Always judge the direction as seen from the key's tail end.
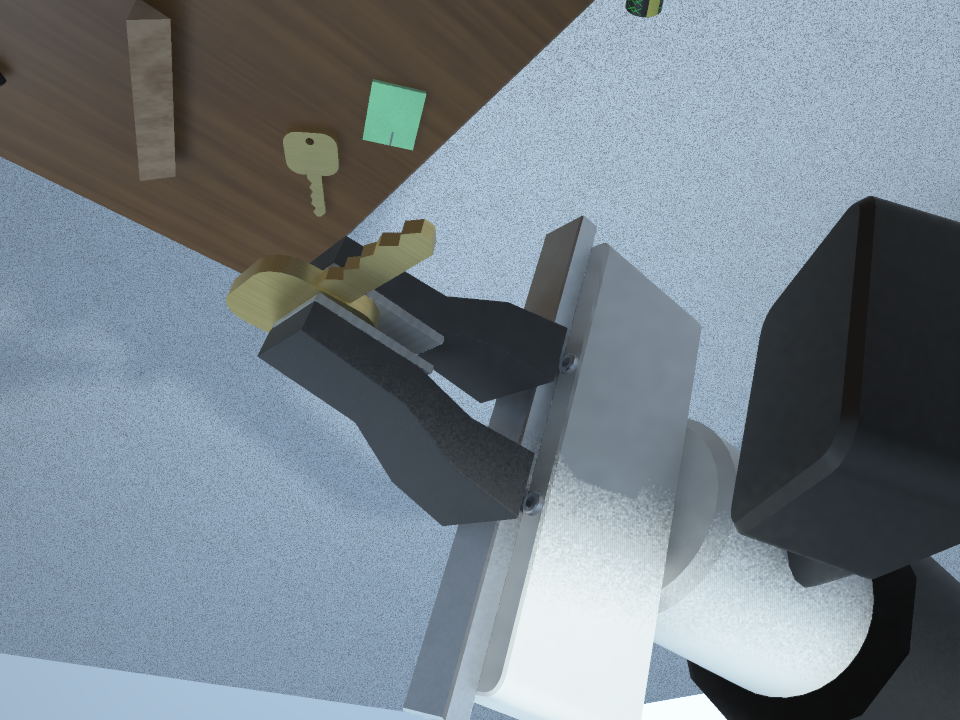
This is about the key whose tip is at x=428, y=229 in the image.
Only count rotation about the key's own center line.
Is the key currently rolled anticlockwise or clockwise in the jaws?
clockwise
